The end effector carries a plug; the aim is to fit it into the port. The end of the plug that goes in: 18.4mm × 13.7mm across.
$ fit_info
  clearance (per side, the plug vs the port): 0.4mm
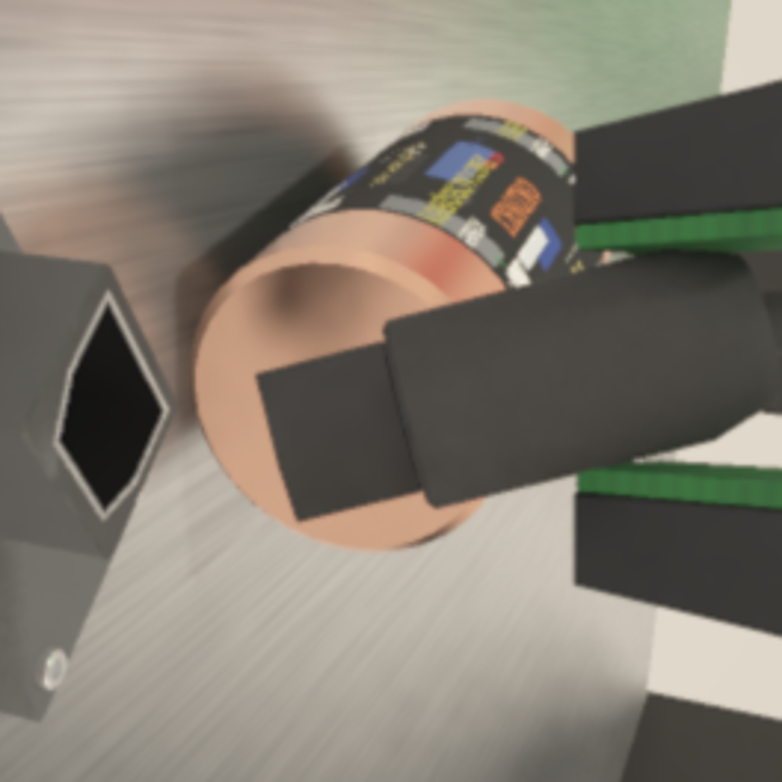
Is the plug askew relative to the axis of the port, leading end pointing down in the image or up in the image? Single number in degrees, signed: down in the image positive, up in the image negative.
23
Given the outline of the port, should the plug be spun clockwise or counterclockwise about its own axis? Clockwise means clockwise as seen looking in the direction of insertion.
clockwise
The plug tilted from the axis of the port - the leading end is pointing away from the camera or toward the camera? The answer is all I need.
toward
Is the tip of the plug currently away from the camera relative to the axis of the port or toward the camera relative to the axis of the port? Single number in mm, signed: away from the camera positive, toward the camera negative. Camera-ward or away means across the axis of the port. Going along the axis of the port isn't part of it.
-0.1
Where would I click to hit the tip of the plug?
(286, 445)
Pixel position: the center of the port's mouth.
(110, 416)
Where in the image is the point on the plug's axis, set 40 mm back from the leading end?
(711, 338)
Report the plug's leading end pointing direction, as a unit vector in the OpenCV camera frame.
[-0.96, 0.25, 0.10]
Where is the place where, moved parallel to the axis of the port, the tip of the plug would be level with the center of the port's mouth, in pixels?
(109, 416)
